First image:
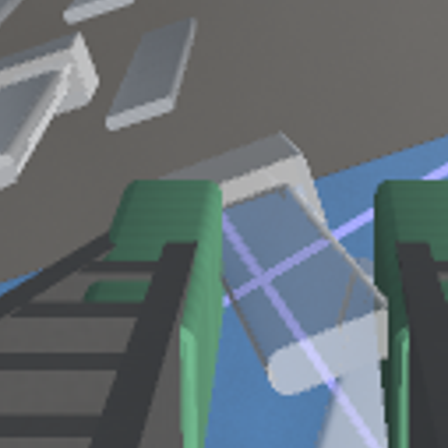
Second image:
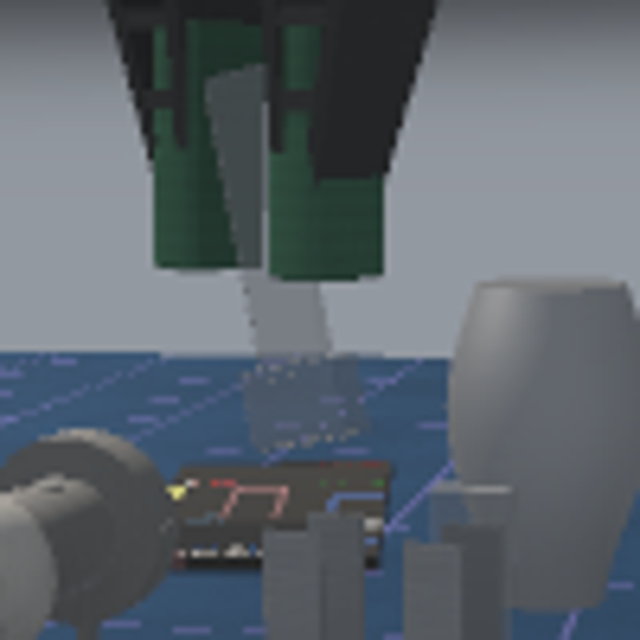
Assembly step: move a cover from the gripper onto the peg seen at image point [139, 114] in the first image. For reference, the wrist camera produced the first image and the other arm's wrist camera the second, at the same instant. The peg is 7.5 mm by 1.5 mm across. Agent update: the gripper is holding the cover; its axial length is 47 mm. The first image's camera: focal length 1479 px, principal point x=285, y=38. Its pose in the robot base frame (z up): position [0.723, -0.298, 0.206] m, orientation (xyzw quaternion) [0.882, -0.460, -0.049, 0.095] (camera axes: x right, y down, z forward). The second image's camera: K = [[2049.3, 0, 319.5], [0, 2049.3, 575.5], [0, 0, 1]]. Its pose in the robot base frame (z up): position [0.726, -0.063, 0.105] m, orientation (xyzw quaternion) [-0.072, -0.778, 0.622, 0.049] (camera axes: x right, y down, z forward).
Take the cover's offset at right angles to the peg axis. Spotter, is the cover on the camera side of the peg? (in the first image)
No
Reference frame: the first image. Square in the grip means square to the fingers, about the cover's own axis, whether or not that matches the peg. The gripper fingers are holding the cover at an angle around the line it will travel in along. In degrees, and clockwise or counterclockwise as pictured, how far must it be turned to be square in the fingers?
18 degrees, clockwise
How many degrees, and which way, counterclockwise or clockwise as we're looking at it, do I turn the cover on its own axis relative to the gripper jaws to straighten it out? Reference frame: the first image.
18 degrees clockwise
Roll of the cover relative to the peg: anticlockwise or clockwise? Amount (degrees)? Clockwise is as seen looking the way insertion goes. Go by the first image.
1° clockwise
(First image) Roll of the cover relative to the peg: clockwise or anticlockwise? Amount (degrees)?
1° clockwise
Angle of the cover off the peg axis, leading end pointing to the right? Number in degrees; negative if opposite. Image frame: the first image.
-10
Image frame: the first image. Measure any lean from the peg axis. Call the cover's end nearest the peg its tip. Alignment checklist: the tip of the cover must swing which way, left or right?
right
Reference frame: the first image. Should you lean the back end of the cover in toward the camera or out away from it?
away
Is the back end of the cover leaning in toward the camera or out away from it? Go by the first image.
toward
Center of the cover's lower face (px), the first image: x=231, y=188
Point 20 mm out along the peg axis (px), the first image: x=118, y=171
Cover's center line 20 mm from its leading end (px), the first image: x=267, y=244
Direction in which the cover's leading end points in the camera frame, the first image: [-0.19, -0.14, 0.97]
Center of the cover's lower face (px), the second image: x=312, y=441
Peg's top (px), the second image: x=335, y=514
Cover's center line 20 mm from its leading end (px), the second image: x=281, y=286
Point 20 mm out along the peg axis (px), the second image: x=334, y=353
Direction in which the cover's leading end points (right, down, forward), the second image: [0.19, 0.97, 0.13]
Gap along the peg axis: 7.5 mm
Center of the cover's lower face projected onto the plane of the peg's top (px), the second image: x=313, y=498
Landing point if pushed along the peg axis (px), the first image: x=234, y=167
